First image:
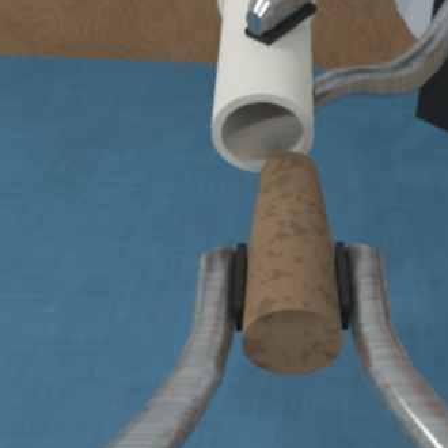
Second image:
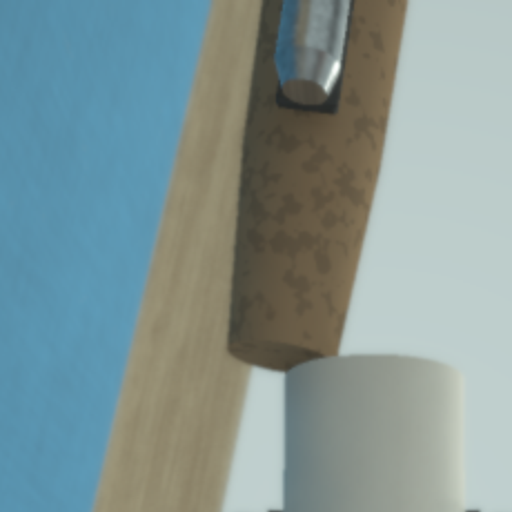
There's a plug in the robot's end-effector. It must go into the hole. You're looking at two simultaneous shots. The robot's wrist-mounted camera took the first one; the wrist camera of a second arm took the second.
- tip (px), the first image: (289, 175)
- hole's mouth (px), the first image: (262, 135)
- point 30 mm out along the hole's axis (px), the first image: (258, 266)
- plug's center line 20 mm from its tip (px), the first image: (290, 246)
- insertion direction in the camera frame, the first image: [0.01, -0.79, 0.62]
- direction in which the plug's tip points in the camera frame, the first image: [0.00, -0.69, 0.72]
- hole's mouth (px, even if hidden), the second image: (373, 380)
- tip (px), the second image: (281, 358)
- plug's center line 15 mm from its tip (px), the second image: (303, 212)
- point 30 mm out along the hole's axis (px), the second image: (373, 102)
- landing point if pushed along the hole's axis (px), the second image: (281, 367)
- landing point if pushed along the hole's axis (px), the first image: (289, 172)
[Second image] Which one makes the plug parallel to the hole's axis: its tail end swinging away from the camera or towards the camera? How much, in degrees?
1.0° away
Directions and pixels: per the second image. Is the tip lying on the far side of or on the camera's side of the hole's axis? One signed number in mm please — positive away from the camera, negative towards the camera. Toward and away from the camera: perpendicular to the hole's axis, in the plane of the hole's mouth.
-4.3
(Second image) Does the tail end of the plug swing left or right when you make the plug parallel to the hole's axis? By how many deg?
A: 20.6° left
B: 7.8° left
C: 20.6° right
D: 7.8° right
B
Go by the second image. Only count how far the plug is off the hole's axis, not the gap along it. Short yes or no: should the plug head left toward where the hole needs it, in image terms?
No
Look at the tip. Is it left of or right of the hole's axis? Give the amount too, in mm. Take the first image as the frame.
5.0 mm right
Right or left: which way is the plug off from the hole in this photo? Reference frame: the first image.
It's off to the right.
